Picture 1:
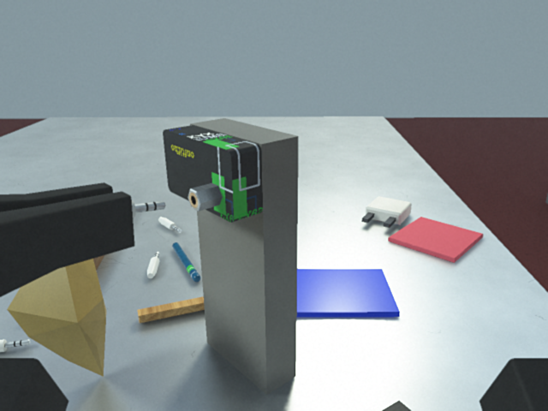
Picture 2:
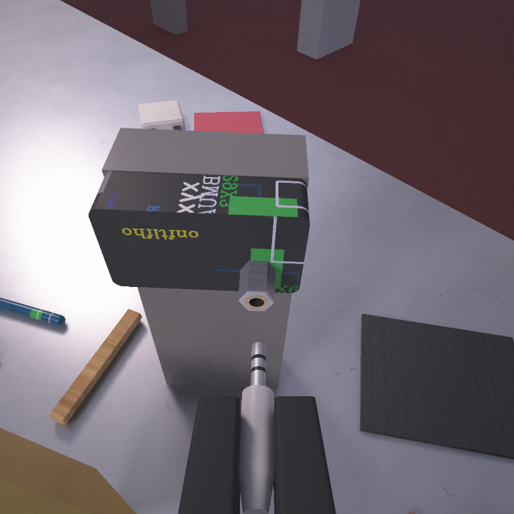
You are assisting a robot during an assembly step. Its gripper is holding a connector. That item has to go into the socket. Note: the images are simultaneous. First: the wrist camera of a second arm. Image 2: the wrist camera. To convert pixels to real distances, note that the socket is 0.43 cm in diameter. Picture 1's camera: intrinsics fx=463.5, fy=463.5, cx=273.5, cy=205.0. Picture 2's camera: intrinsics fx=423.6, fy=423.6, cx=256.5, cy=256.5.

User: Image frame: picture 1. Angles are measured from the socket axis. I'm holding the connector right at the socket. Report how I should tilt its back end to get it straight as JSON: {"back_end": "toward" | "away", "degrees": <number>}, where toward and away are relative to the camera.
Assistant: {"back_end": "away", "degrees": 4}

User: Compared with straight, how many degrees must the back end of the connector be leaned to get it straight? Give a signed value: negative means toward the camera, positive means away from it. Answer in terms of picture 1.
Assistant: +4°

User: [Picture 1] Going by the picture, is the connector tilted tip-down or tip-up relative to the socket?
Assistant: tip-down

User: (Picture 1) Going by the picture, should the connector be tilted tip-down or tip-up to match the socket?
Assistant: tip-up

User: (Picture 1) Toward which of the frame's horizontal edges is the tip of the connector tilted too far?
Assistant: Toward the bottom edge

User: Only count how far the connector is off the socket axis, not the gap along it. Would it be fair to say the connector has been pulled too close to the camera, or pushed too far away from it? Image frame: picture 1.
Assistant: pulled

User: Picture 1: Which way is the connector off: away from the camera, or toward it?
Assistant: toward

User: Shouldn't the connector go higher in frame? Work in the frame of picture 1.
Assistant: No
